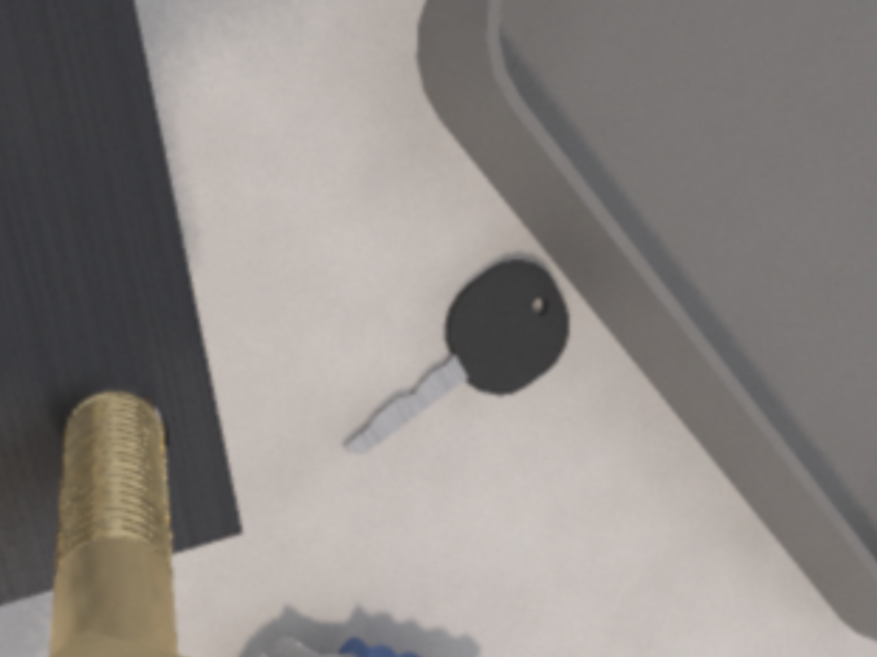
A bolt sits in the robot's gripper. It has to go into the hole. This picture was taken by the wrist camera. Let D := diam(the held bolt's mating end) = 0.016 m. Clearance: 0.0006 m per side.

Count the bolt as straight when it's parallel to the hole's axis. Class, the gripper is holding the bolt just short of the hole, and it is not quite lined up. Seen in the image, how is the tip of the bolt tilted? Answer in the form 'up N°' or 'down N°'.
up 16°
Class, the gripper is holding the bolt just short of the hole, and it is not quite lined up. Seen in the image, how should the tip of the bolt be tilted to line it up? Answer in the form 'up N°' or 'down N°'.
down 16°
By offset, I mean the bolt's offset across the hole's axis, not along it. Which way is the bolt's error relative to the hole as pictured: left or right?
Left
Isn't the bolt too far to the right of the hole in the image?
No
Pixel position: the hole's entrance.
(116, 440)
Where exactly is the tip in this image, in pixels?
(113, 437)
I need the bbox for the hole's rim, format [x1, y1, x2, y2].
[64, 385, 168, 493]
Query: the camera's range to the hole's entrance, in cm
22.8 cm
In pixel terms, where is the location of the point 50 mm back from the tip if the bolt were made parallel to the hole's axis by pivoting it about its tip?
(198, 491)
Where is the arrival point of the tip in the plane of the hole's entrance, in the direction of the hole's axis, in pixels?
(108, 434)
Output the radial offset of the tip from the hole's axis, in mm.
1.7 mm
